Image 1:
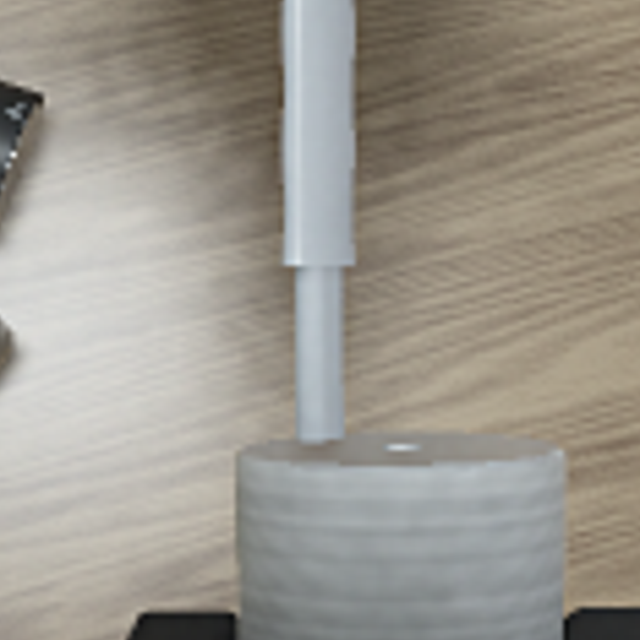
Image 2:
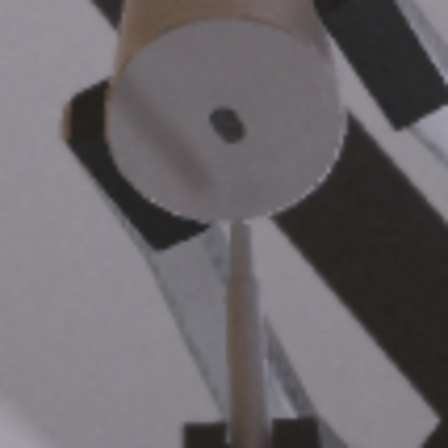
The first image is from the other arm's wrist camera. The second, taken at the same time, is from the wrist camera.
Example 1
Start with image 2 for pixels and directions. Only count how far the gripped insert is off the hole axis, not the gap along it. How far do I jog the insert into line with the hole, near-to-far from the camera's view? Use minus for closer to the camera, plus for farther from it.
-15.4 mm
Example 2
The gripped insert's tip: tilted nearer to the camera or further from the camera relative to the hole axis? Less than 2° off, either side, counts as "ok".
ok
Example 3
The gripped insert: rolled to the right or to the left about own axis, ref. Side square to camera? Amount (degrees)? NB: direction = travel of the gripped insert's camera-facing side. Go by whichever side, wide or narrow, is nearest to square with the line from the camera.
Hard to tell from this view: probably between 6.0° left and 23.0° right. A closer look or another angle would help.
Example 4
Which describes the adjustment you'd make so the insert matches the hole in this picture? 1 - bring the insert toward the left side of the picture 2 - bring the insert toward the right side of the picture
1
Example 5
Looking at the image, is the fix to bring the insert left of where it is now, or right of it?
The fix is to bring it left.
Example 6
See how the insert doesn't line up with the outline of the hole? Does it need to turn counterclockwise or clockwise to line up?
counterclockwise
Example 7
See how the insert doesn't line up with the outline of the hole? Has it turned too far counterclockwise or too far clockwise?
clockwise
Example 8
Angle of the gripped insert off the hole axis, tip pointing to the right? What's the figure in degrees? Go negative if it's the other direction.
0.0
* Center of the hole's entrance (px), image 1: (402, 447)
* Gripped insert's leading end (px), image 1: (320, 438)
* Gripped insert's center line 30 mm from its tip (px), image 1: (318, 86)
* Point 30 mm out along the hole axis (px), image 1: (402, 122)
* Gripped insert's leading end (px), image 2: (240, 235)
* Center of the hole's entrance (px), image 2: (227, 125)
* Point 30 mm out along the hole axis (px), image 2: (232, 255)
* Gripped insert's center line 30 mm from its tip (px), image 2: (247, 379)
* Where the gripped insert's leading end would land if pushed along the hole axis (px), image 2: (240, 226)
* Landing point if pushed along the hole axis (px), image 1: (320, 465)
